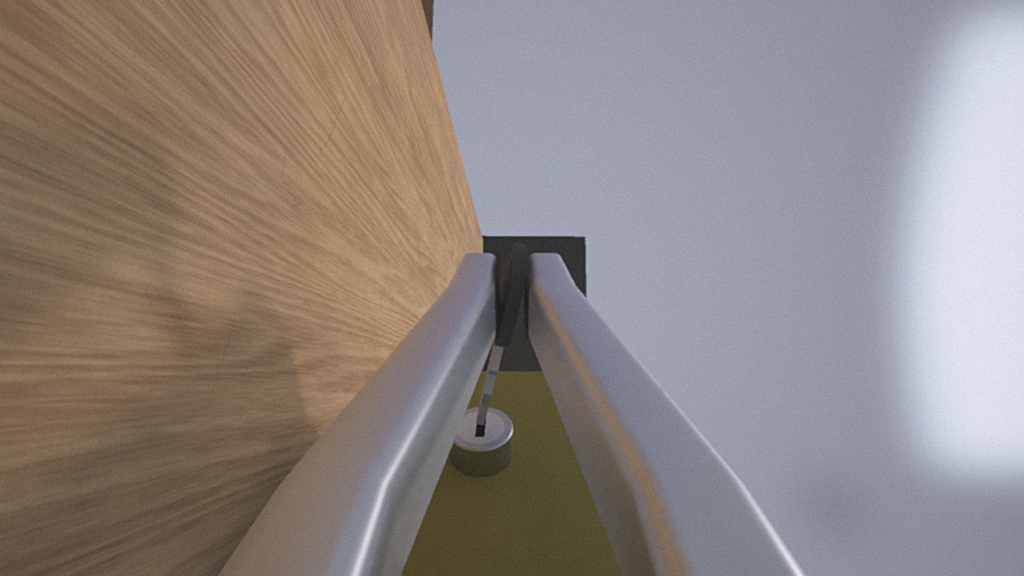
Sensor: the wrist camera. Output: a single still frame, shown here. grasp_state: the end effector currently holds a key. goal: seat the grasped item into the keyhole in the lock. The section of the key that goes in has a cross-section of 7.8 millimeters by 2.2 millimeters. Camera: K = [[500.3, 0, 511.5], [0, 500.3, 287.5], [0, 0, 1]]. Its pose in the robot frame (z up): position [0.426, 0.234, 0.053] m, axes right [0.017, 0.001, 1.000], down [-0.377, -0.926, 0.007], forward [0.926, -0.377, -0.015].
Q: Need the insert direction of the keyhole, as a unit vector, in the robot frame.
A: [0.06, -1.00, 0.00]

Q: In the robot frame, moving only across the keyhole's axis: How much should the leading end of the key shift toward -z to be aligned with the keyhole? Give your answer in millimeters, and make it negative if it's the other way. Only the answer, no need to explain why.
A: 0

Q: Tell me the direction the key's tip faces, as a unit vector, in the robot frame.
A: [-0.01, -0.98, -0.22]

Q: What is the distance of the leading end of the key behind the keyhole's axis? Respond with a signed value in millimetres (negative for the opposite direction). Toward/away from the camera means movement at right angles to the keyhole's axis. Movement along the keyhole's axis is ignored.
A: -1

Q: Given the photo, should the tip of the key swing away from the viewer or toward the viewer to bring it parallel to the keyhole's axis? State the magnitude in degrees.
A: 3 deg away

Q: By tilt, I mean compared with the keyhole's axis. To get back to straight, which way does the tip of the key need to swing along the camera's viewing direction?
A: Away from the camera

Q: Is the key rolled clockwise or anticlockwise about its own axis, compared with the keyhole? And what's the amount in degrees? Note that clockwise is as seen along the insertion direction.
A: 1 deg anticlockwise

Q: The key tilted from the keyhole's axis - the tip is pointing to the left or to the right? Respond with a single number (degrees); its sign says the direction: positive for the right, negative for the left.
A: -13

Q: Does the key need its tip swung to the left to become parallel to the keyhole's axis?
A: no

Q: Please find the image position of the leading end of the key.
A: [480, 421]

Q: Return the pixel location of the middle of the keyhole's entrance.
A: [480, 426]

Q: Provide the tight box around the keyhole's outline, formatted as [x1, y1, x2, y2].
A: [474, 417, 486, 437]

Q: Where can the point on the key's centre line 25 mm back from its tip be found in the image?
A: [498, 346]

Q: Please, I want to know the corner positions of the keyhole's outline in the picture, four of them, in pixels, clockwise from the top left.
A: [477, 417], [486, 417], [484, 437], [474, 436]

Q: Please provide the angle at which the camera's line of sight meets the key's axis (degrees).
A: 53

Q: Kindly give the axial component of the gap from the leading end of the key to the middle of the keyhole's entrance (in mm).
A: 2

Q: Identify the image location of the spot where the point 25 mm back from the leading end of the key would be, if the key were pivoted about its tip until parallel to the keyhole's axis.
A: [477, 347]

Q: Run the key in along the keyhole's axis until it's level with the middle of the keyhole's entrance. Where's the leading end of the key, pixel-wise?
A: [480, 428]
